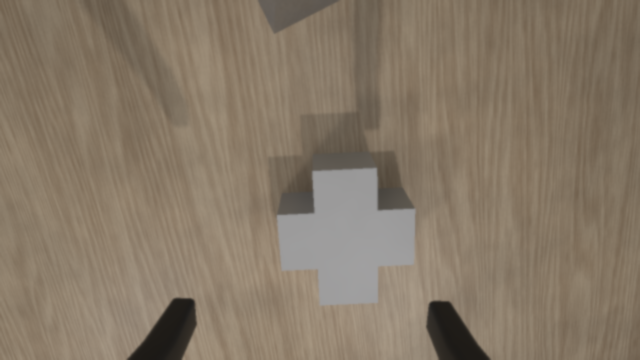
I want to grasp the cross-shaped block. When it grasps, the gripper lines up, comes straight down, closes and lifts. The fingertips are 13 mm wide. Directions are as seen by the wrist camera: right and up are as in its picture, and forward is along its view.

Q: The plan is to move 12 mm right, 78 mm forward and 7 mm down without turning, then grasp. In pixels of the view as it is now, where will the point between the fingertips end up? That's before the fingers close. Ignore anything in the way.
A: (337, 281)

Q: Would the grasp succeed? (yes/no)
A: yes

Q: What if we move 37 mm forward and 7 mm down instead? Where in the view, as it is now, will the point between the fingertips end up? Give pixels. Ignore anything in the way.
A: (313, 304)

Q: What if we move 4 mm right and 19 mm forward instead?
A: (323, 300)

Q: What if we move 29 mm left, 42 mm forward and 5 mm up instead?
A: (251, 275)

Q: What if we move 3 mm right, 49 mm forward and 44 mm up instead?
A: (321, 190)
